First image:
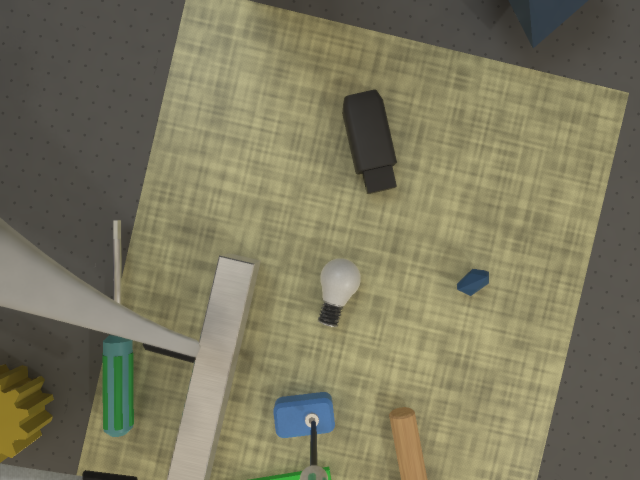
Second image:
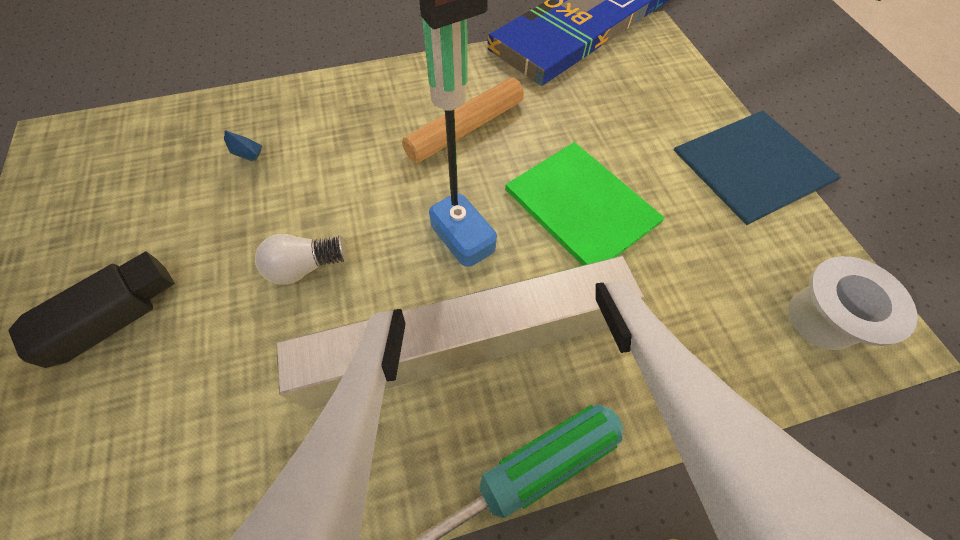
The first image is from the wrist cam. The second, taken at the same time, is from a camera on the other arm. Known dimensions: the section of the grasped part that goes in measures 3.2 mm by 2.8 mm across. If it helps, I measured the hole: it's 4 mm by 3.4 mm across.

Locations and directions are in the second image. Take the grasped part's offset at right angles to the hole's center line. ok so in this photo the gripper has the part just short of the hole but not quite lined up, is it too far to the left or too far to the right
too far to the left
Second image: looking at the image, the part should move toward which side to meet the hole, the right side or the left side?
the right side
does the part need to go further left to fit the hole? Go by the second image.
no
